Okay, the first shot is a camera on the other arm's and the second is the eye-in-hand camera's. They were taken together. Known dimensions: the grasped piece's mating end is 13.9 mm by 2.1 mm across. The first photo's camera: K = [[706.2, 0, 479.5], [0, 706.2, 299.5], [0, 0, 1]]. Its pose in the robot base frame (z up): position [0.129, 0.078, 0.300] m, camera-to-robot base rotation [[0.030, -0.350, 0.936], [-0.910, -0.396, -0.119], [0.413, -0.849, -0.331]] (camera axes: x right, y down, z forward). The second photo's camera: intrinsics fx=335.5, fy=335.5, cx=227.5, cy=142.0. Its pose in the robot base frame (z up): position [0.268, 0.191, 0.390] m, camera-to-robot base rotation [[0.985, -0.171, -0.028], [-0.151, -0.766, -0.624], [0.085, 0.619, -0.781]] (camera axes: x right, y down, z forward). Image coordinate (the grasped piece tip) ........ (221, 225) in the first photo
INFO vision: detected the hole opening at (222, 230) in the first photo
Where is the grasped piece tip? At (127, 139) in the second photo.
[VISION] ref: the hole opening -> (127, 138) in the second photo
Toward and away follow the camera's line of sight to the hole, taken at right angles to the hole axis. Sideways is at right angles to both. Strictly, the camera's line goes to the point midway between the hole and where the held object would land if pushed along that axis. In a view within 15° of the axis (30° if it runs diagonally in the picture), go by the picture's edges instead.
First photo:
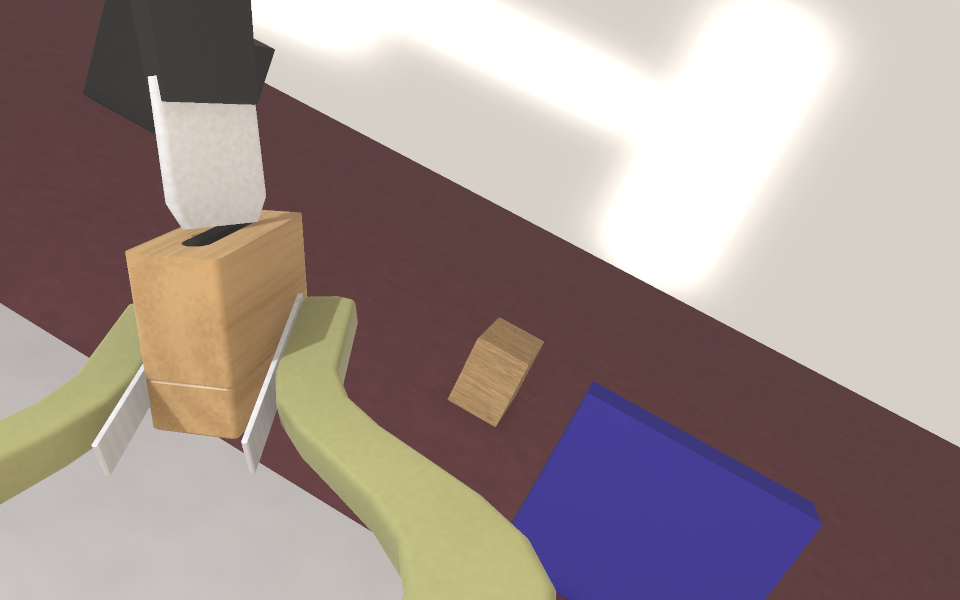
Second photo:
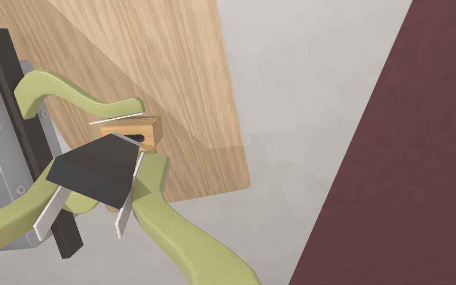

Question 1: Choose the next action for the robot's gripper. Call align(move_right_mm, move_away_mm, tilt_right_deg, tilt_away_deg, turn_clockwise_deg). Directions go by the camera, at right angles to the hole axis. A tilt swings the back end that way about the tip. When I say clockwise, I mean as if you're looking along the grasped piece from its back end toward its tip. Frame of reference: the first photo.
align(0.0, 0.0, 1, -11, -29)

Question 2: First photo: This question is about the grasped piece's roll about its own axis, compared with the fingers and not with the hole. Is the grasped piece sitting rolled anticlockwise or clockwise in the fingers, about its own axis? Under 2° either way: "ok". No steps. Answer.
clockwise
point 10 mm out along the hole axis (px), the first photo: (214, 153)
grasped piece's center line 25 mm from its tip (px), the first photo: (195, 24)
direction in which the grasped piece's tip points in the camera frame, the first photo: [0.06, 0.98, 0.18]
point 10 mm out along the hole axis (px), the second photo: (121, 144)
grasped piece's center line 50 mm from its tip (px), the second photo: (109, 160)
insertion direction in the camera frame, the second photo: [-0.02, -0.27, 0.96]
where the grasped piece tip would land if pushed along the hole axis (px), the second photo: (127, 138)
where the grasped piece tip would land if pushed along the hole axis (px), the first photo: (222, 230)

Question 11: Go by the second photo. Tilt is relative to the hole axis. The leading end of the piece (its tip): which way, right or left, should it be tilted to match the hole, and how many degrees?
Right, 9°

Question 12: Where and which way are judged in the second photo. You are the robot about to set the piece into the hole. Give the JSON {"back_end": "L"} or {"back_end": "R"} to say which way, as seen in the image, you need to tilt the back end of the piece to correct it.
{"back_end": "L"}
